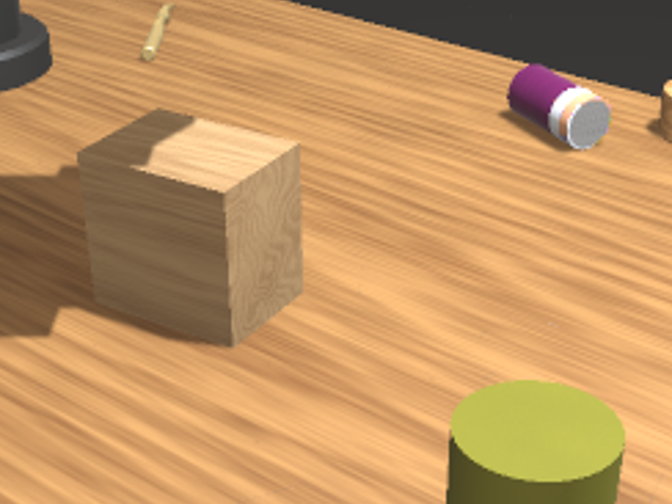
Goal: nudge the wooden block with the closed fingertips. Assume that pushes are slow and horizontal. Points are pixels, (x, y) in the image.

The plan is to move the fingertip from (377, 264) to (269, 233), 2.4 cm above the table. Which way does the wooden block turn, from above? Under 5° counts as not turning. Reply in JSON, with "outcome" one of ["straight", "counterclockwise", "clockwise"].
{"outcome": "counterclockwise"}
